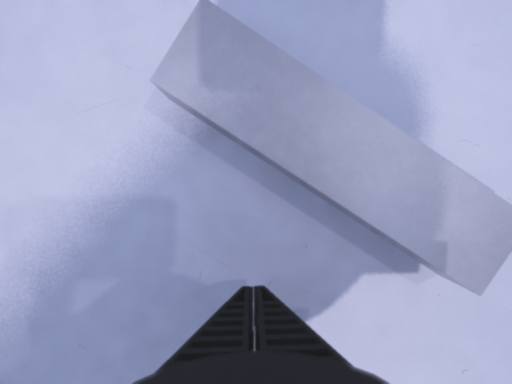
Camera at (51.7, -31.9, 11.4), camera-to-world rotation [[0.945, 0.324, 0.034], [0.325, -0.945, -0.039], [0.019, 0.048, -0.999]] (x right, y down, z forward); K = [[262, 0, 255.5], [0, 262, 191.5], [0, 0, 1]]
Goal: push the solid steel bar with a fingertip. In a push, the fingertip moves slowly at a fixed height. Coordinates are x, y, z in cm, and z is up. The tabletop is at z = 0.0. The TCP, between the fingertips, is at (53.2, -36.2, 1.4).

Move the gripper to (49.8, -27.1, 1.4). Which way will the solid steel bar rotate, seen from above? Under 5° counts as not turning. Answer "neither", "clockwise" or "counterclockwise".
clockwise

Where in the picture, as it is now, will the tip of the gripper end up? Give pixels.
(244, 41)

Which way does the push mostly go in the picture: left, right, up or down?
up

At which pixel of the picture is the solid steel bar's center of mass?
(336, 154)

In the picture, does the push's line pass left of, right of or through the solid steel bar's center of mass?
Left of it
